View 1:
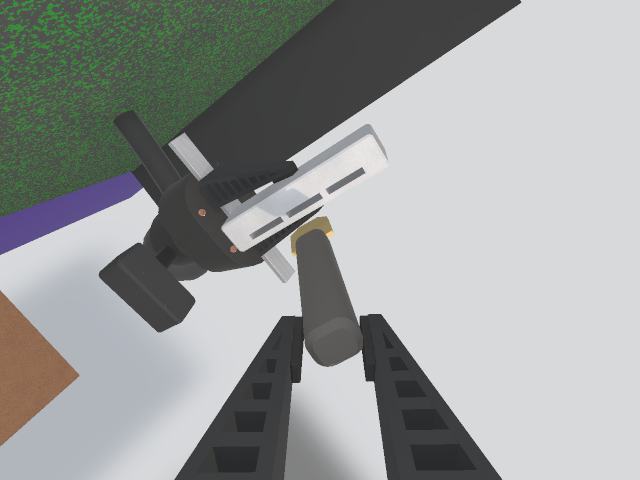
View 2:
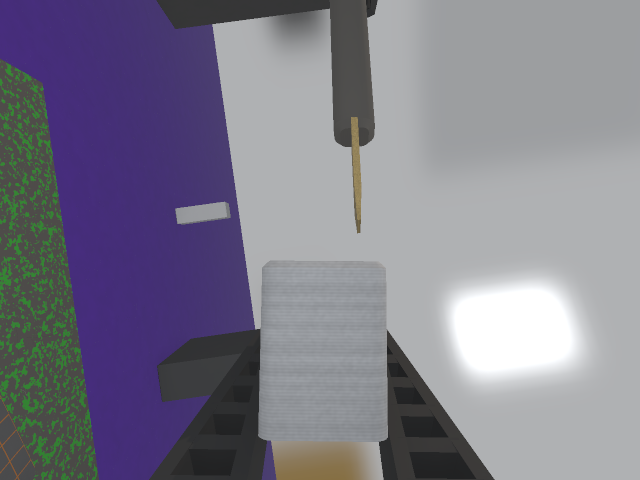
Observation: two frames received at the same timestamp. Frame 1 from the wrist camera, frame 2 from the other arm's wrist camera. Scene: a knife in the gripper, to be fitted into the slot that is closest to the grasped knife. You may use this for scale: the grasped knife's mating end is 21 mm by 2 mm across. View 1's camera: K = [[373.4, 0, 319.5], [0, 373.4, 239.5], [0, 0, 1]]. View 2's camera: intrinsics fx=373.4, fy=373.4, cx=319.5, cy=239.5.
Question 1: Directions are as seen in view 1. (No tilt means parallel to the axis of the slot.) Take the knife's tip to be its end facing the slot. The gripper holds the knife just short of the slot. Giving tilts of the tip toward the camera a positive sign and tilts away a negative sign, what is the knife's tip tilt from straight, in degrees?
-11°
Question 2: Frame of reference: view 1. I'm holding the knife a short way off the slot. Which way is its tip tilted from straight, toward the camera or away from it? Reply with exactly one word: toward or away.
away
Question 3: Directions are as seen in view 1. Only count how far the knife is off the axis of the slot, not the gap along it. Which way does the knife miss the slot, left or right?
right
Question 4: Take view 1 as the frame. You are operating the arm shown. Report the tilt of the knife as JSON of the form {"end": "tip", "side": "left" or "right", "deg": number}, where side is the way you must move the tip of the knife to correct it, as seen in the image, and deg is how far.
{"end": "tip", "side": "right", "deg": 8}
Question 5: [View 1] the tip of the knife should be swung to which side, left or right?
right
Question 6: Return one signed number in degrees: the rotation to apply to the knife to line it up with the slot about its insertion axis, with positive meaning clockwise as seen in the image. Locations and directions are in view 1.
-5
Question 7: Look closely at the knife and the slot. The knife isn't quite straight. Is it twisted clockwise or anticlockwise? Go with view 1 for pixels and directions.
clockwise
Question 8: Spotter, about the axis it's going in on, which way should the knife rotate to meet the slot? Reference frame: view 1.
Counterclockwise
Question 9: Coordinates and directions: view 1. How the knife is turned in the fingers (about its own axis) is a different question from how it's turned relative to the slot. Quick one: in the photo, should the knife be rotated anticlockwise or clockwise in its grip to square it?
It should be rotated clockwise in its grip.
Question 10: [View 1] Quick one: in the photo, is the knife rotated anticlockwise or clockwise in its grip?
It's rotated anticlockwise in its grip.
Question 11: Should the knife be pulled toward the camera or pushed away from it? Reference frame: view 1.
pulled
